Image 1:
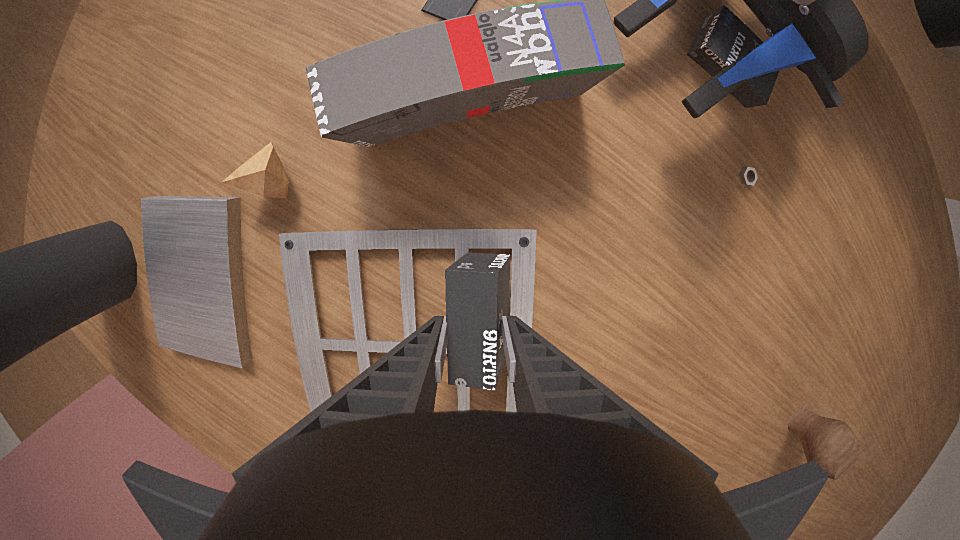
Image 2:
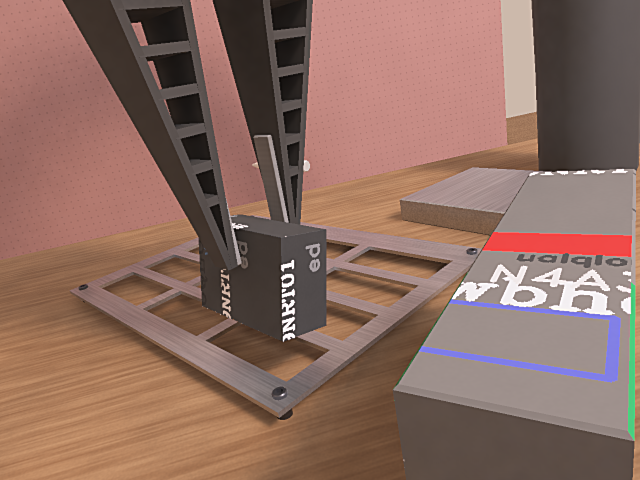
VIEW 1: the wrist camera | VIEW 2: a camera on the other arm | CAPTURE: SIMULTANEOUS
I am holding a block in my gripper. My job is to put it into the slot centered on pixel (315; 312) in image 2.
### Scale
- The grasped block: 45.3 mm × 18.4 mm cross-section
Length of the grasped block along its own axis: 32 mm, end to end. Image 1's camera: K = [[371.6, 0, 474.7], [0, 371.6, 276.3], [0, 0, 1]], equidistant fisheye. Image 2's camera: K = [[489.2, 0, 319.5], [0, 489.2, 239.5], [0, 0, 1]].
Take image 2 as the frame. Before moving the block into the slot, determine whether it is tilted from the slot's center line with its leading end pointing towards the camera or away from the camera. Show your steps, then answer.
If it were straight, the block would be seen about 63° from end-on
It's seen about 70° from end-on
Its back end leans 70 - 63 = 7° away from the camera, so its leading end points towards the camera
Answer: towards
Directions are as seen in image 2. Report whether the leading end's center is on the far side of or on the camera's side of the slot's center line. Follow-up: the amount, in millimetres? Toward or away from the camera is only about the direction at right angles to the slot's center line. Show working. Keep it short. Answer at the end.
Image 2: leading end at (260, 315), slot at (315, 312)
Image 1: leading end at (488, 304), slot at (434, 297)
Let g be the gap along the axis, d the offset away from image 2's camera, and s the offset to the right in image 2
s ≈ -19.3 mm
In image 2 it looks 2.7 mm out along the axis: 0.89 g + 0.46 d + 0.03 s = 2.7
In image 1 it looks -3.9 mm out along the axis: 0.34 g + 0.9 d - 0.28 s = -3.9
Solving: g = 11.2 mm, d = -14.6 mm
Answer: camera's side, 14.6 mm
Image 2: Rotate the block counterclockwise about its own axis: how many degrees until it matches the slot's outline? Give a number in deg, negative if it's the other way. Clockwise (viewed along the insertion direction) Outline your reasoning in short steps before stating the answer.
Across its leading end, its midline runs from (238, 322) to (281, 309)
Matched to the slot, that would run from (238, 322) to (281, 309)
So it's rolled about 0°
Answer: 0
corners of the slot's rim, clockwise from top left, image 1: (411, 248), (454, 248), (456, 342), (416, 342)
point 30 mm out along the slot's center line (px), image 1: (426, 322)
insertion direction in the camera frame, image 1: [0.00, -0.27, 0.96]
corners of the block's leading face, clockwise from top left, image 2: (202, 306), (243, 295), (326, 325), (283, 342)
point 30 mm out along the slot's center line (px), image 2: (300, 239)
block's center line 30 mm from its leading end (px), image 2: (258, 229)
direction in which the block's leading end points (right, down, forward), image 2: [0.00, 0.98, 0.20]
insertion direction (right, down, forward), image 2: [0.17, 0.93, 0.33]
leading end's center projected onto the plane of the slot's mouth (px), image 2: (267, 343)
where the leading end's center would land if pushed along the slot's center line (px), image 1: (487, 296)
